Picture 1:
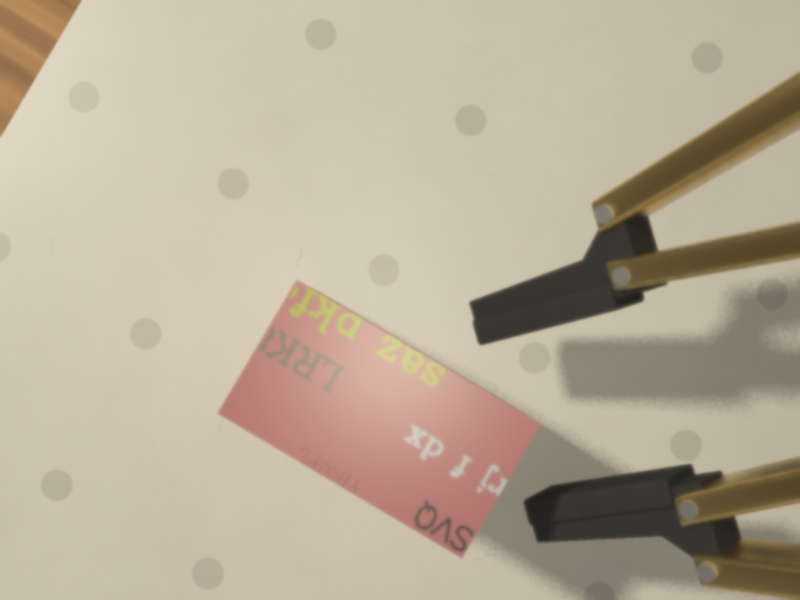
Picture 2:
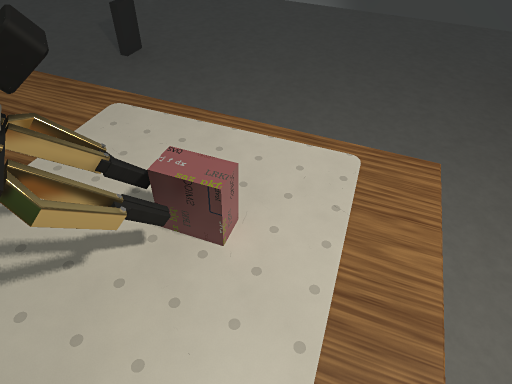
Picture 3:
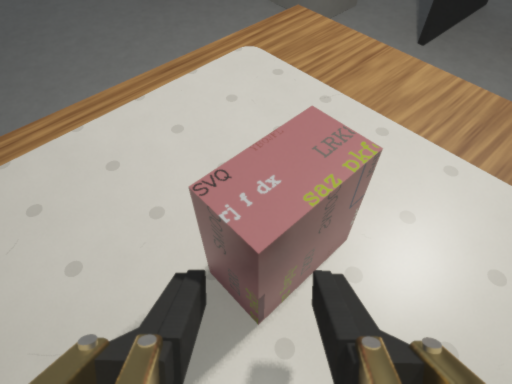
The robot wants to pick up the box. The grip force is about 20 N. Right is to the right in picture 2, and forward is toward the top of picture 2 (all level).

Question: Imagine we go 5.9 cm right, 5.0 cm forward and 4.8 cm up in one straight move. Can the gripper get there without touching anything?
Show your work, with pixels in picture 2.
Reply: Path of the gripper's tip: [156, 197] to [225, 123]
Height above the table: 3.7 cm to 8.5 cm
After 1.3 cm, a finger hits the box at [177, 194].
Answer: No
